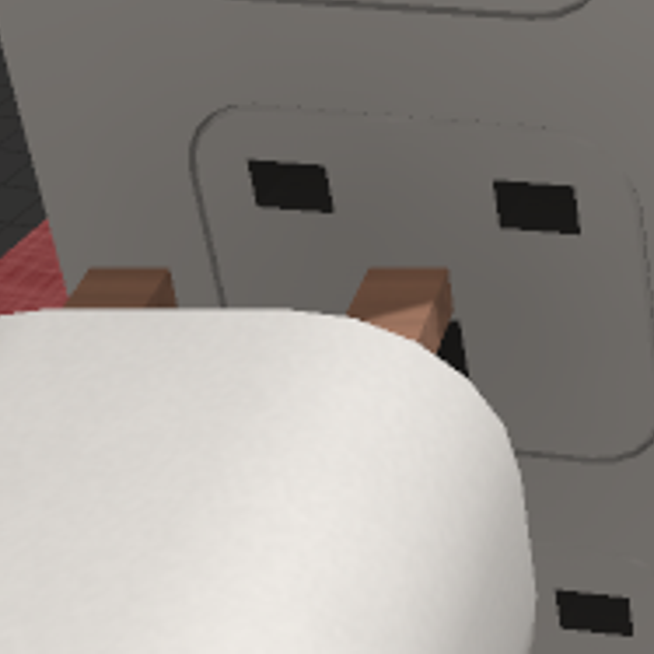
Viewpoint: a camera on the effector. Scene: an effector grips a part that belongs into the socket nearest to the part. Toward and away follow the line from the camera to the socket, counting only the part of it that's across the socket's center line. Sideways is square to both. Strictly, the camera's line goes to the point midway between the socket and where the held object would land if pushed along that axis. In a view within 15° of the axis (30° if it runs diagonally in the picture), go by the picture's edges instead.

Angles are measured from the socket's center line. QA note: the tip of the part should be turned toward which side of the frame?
Right

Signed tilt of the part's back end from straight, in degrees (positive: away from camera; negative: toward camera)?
-6°

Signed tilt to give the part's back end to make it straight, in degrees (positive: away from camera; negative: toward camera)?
+6°

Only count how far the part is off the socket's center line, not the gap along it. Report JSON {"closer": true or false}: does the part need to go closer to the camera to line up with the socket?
{"closer": true}

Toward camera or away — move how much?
5 mm toward the camera.

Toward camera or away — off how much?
5 mm away from the camera.

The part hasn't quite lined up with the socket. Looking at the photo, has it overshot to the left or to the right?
It has overshot to the left.

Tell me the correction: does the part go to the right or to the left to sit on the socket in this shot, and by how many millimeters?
To the right, 5 millimeters
